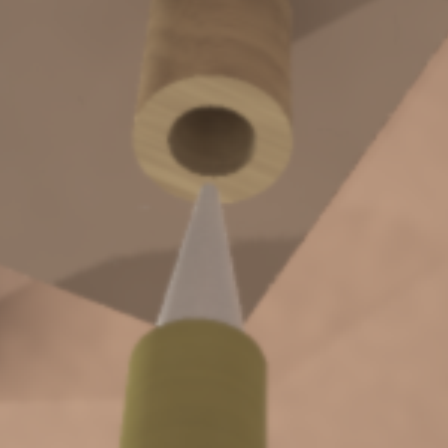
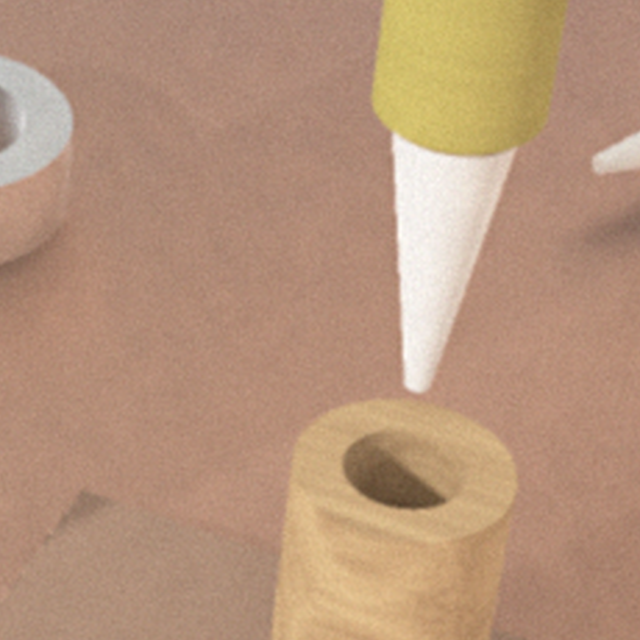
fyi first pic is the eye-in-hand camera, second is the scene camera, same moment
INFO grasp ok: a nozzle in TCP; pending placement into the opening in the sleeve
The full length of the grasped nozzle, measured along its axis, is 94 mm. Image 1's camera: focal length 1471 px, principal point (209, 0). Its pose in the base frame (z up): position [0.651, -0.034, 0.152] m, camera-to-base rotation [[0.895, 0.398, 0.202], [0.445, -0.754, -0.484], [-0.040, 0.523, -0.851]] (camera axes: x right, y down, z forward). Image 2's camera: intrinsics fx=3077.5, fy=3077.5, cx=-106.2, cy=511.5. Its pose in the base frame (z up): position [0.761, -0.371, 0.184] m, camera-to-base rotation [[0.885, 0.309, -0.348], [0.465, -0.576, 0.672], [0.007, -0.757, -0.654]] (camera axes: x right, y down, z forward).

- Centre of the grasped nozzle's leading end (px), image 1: (209, 190)

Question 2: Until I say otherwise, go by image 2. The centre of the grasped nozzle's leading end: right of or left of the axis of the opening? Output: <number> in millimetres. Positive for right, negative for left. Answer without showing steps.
0
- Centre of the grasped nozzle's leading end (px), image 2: (417, 384)
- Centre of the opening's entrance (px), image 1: (212, 141)
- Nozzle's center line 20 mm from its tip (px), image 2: (443, 211)
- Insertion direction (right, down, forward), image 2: [-0.01, 0.76, 0.65]
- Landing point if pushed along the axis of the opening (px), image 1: (212, 141)
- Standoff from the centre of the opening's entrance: 11 mm

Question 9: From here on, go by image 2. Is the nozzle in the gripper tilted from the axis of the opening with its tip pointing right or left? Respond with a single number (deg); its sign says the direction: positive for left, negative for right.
0

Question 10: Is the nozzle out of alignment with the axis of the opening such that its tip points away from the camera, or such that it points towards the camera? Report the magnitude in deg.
0°
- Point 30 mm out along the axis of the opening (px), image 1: (202, 295)
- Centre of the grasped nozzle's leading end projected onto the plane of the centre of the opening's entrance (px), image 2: (404, 469)
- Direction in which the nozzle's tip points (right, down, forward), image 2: [-0.01, 0.76, 0.65]
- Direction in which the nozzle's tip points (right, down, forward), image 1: [0.04, -0.52, 0.85]
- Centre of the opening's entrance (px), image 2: (404, 469)
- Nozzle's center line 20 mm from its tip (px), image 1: (202, 298)
